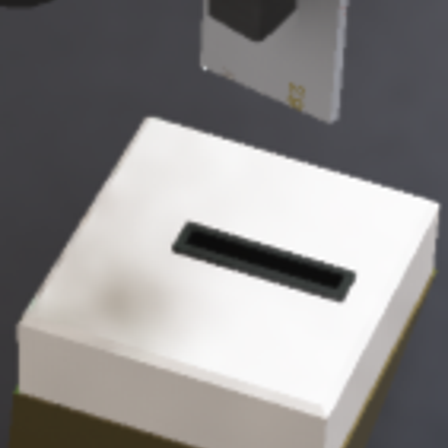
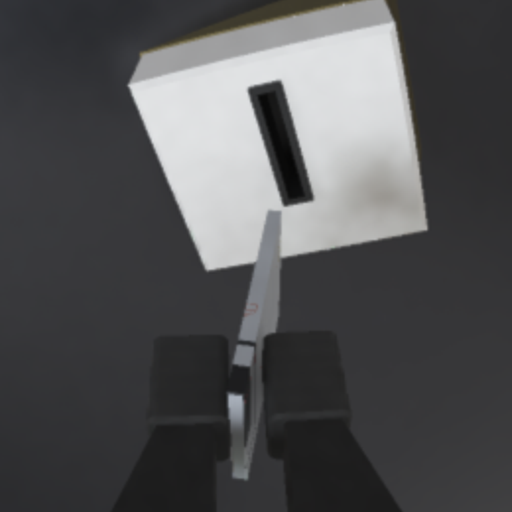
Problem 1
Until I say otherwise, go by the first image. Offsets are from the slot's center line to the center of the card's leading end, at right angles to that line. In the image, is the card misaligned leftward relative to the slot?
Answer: Yes
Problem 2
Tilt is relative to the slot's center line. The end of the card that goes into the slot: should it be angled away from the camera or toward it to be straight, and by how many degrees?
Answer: Away from the camera, 8.6°
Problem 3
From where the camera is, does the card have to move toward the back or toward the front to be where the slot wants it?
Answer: front
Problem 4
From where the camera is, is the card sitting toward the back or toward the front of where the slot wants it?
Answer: back
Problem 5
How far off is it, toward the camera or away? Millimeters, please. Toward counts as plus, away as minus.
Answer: -2.1 mm
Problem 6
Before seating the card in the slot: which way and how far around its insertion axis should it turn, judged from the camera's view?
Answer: counterclockwise 15.2°
